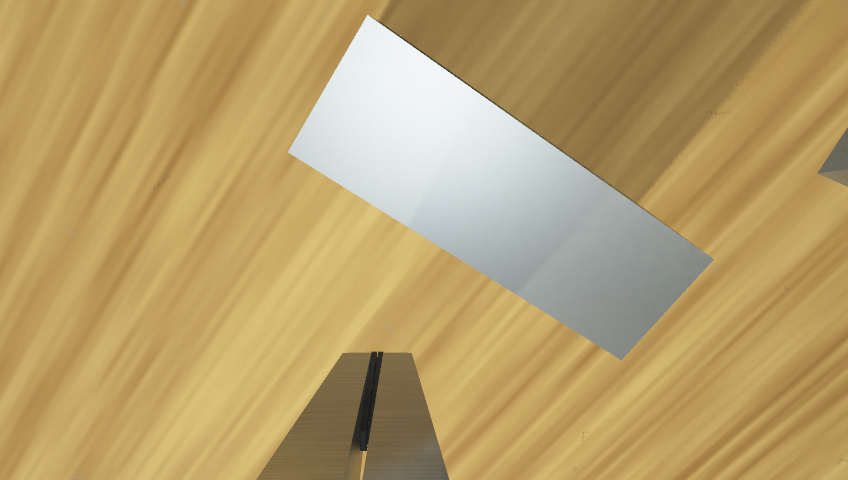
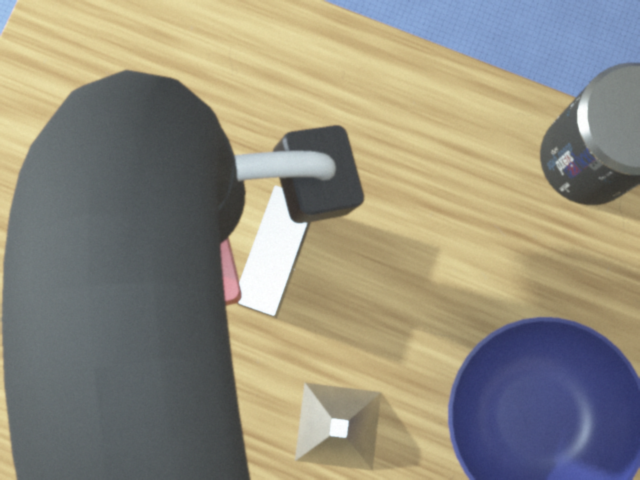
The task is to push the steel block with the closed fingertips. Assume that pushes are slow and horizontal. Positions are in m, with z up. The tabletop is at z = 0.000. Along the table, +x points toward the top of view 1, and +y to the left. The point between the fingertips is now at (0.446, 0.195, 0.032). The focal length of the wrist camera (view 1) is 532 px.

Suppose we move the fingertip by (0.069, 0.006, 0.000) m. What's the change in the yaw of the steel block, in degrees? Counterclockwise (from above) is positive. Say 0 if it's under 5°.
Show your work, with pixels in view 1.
The push goes from (377, 359) to (336, 66).
In view 1, it goes mostly up.
The center of mass is at (495, 182). Projected to the push's height, it's at (501, 194).
The push's line passes left of the center of mass.
Pushing up, left of the center of mass, turns it clockwise.
Answer: -26

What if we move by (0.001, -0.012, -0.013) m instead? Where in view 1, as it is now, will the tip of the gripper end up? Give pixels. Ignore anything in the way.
(424, 328)

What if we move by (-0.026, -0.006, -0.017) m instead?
(405, 401)

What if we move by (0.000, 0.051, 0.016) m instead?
(140, 399)

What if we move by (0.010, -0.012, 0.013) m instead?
(427, 350)

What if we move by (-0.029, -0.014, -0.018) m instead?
(430, 410)

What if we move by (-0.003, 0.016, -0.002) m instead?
(316, 366)

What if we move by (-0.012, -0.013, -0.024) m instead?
(428, 348)
